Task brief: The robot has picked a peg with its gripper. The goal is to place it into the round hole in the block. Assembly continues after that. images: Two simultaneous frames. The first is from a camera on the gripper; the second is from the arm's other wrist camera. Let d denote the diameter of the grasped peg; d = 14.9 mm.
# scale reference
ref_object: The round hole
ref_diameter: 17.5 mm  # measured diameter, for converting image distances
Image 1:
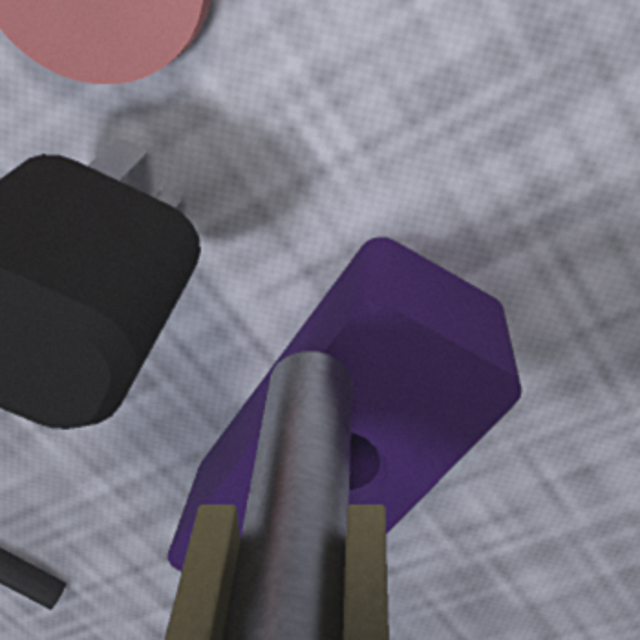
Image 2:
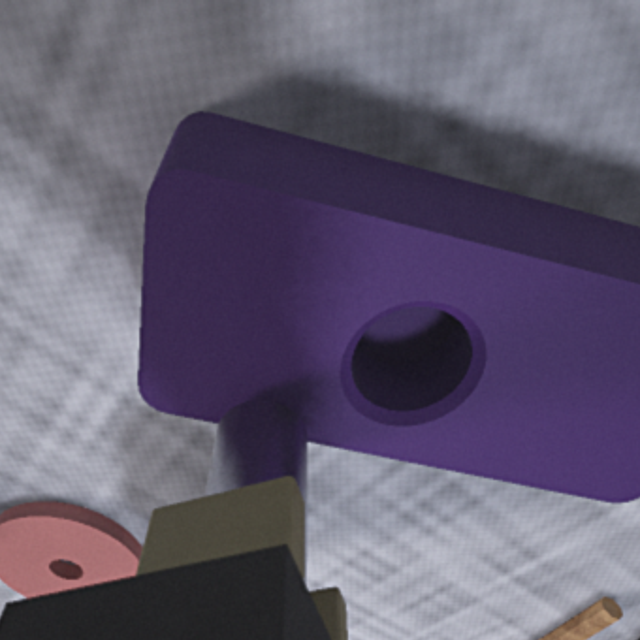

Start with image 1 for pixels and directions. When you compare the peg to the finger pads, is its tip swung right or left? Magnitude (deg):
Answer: 0 degrees
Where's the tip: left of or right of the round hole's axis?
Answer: Left
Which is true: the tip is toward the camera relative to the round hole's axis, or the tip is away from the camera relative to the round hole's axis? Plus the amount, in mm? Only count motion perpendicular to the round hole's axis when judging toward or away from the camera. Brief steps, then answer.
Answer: Image 1: tip at [311, 382], round hole at [336, 468]
Image 2: tip at [261, 440], round hole at [411, 369]
Let g be the gap along the axis, d the offset away from image 1's camera, and s the offset to the right in image 1
s ≈ -7.2 mm
In image 1 it looks -12.4 mm out along the axis: 0.8 g + 0.6 d + 0.02 s = -12.4
In image 2 it looks -24.6 mm across the axis (right is positive): 0.99 d + 0.11 s = -24.6
Solving: g = 2.7 mm, d = -24.0 mm
=> Toward, 24.0 mm
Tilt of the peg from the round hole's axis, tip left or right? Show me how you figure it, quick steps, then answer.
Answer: Tip at [311, 382]
30 mm back along its center line: [291, 569]
If it were straight, that would be at [276, 564]
The difference has a component of 15.7 px right
At about 7.46 px/mm, that's 15.7 / 7.46 = 2.1 mm
Its tail end leans asin(2.1 / 30) = 4° that way, so its tip points left
=> Left
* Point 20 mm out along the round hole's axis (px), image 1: [322, 580]
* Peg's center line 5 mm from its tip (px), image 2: [260, 459]
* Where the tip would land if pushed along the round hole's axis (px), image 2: [262, 429]
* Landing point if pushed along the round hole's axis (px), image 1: [313, 371]
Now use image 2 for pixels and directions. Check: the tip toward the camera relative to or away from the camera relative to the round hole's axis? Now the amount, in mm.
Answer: Away, 9.7 mm
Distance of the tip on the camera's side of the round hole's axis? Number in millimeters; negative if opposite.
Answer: -9.7
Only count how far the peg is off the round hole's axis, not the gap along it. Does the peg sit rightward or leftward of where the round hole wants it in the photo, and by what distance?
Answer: Leftward, 23.0 mm
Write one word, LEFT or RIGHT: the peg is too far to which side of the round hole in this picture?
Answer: LEFT
